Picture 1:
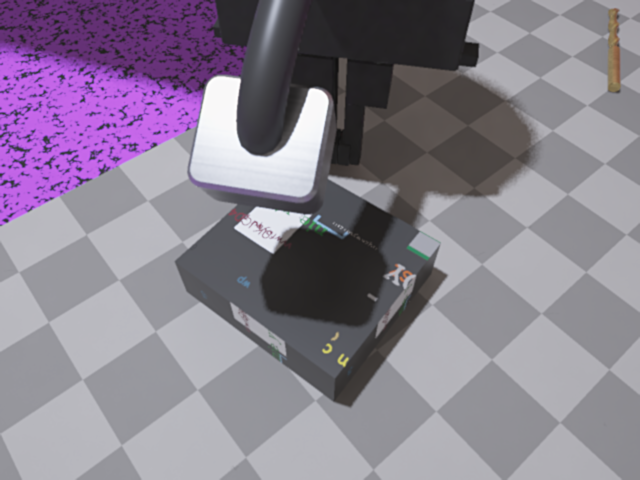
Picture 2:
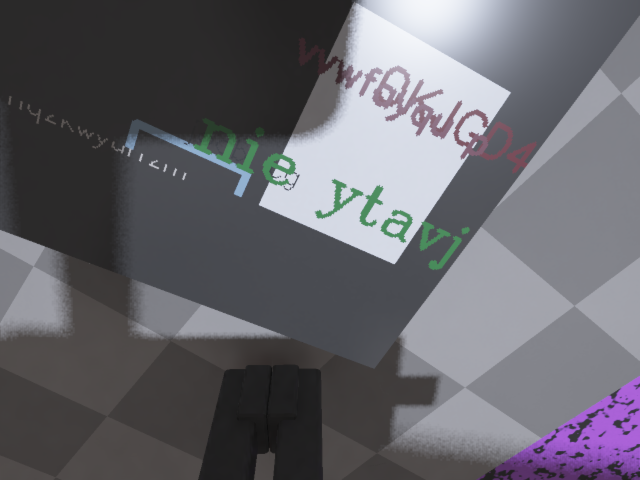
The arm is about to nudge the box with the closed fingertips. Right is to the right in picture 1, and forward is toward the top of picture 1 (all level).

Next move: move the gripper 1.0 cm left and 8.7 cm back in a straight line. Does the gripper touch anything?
Yes
